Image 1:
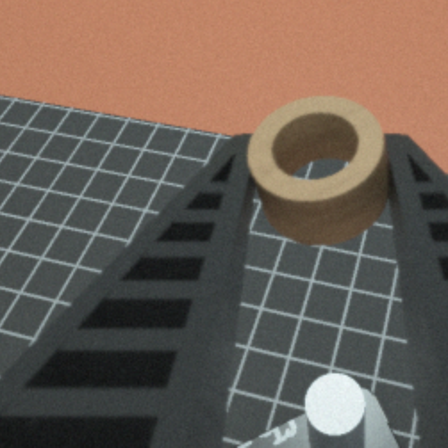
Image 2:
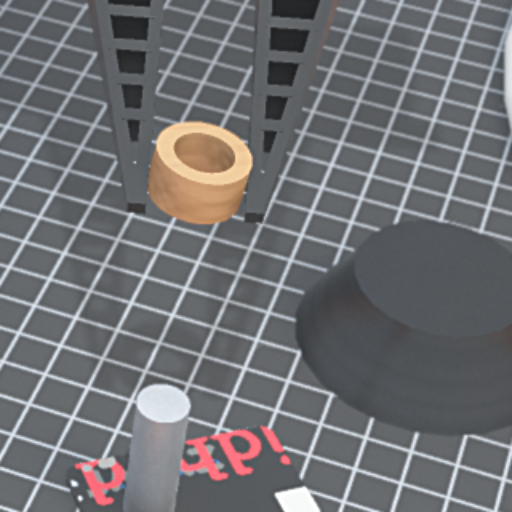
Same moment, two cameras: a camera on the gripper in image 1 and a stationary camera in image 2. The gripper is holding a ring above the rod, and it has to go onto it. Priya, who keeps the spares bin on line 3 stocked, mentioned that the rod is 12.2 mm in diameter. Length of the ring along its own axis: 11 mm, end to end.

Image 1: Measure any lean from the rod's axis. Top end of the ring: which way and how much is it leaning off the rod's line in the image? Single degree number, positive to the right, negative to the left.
-6°
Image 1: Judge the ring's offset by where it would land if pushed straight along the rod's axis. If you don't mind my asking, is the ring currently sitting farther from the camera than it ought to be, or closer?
farther
